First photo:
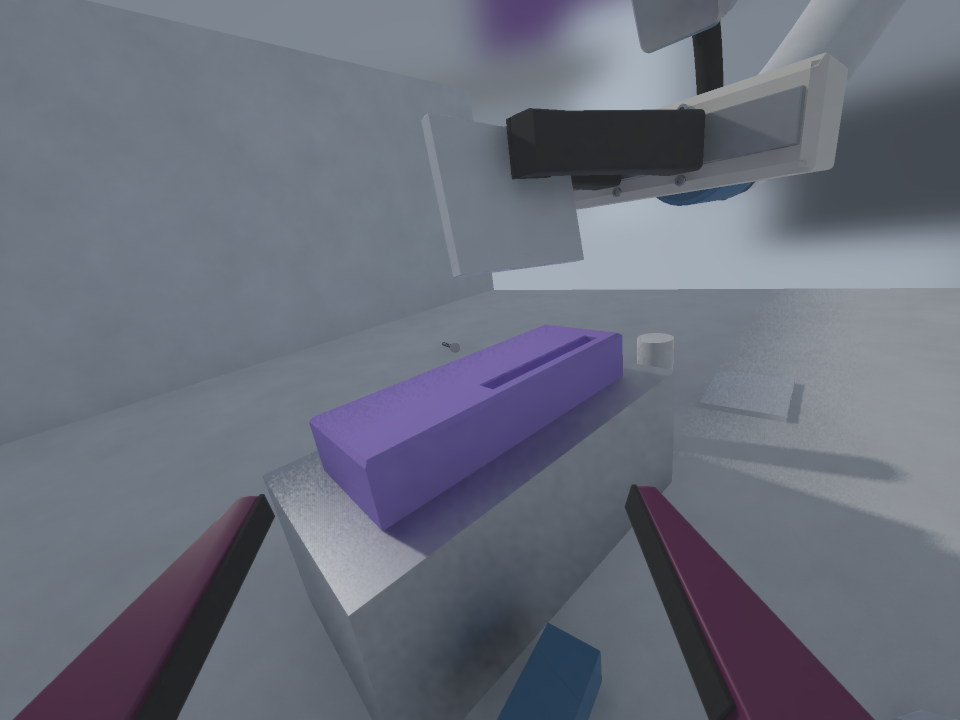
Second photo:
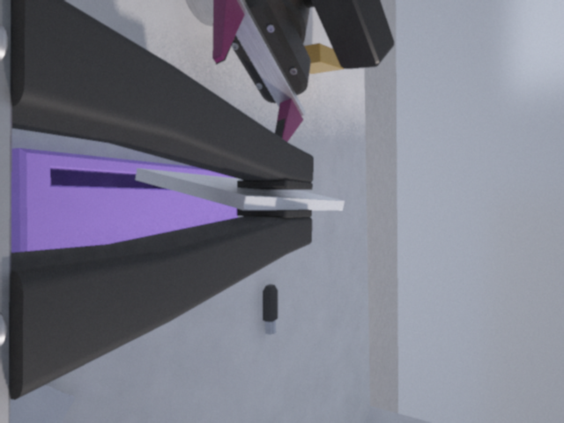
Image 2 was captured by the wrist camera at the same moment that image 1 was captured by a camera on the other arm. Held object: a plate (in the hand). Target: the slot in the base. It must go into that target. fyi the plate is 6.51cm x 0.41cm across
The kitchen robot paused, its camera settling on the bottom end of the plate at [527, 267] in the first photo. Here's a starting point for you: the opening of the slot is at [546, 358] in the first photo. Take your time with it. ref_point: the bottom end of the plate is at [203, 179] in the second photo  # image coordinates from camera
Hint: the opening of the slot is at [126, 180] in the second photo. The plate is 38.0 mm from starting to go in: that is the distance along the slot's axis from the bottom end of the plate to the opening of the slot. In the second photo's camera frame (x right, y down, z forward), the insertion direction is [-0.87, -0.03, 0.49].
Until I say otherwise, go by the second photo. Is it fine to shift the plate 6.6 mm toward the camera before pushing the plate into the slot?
Not yet. Tilt the plate's rear end 10° up in the image and 5° away from the camera, pivoting on its leading end. Then make that move, and slide it straight in.
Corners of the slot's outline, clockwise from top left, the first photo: [480, 384], [586, 335], [598, 336], [493, 388]
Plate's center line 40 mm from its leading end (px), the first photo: [507, 155]
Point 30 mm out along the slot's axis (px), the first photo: [540, 285]
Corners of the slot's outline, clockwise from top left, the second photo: [51, 167], [180, 176], [180, 189], [51, 185]
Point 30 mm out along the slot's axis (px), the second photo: [177, 179]
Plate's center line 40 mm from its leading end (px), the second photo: [283, 199]
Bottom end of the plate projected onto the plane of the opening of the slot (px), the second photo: [138, 180]
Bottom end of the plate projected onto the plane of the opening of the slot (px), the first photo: [536, 363]
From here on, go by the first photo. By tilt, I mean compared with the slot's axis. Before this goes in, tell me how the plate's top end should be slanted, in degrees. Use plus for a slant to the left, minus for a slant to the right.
-5°
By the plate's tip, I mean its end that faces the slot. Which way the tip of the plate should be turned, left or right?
It should be turned to the left.
